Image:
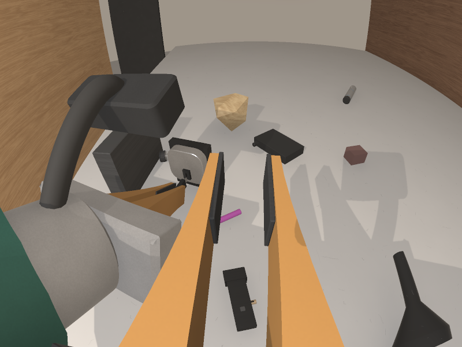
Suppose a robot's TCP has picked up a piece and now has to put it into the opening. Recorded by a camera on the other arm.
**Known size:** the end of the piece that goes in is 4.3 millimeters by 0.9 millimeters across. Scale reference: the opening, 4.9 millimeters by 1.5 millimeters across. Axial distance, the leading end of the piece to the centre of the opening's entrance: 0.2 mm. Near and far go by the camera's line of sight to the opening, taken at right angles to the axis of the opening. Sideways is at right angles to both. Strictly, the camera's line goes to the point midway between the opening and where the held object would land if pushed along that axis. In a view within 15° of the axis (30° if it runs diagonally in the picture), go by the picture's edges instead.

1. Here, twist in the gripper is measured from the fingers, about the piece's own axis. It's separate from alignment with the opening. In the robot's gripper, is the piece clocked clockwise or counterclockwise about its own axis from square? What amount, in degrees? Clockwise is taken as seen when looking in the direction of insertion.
Hard to tell from this view: somewhere between 43 degrees clockwise and 43 degrees counterclockwise. I'd look again from closer, or from another side.

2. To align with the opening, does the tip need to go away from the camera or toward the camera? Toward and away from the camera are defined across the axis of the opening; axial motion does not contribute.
Toward

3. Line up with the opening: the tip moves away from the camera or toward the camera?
Toward

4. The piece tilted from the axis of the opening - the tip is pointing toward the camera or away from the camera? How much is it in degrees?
Unclear from this view: probably between 19 degrees toward and 29 degrees away. A closer look or another angle would help.

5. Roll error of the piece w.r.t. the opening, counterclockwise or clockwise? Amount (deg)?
Unclear from this view: somewhere between 70 degrees clockwise and 16 degrees counterclockwise. I'd look again from closer, or from another side.

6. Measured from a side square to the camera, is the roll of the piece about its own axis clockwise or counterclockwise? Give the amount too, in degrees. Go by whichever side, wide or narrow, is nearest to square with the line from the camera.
Unclear from this view: somewhere between 43 degrees clockwise and 43 degrees counterclockwise. A closer look or another angle would help.

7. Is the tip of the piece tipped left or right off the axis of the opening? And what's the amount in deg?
Unclear from this view: probably between 11 degrees left and 19 degrees right. A closer look or another angle would help.

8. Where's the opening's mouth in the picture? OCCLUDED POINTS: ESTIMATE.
(186, 175)

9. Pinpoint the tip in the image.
(186, 178)

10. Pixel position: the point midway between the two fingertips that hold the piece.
(178, 192)

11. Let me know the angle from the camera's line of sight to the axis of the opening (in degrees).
53 degrees

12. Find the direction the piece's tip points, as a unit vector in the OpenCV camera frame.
[0.34, -0.65, 0.68]

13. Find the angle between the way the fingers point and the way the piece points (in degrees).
30 degrees

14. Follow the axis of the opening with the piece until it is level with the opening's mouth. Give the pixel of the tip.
(186, 178)

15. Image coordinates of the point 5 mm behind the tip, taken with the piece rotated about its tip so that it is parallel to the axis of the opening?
(184, 182)
